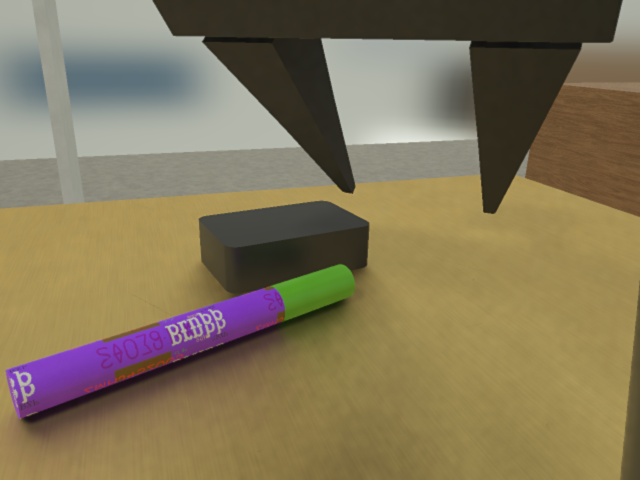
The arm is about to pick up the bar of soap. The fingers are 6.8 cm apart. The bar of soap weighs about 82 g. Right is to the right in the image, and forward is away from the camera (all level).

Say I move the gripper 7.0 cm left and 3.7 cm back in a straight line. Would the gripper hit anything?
No
